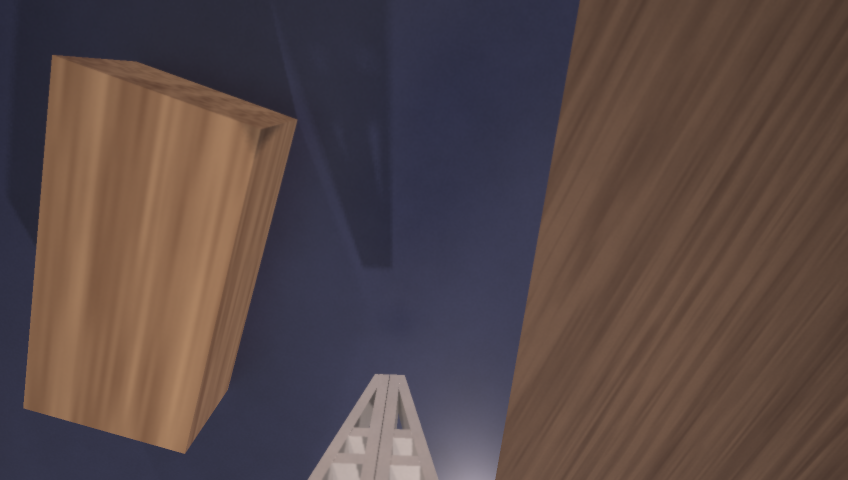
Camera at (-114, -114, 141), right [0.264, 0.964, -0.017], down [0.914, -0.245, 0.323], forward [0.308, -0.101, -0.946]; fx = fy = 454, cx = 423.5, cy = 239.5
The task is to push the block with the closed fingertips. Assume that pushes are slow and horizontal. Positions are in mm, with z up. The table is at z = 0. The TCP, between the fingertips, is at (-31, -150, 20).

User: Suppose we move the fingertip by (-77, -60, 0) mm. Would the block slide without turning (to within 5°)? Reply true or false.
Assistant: false

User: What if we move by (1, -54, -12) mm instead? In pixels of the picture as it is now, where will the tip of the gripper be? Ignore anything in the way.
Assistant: (248, 400)
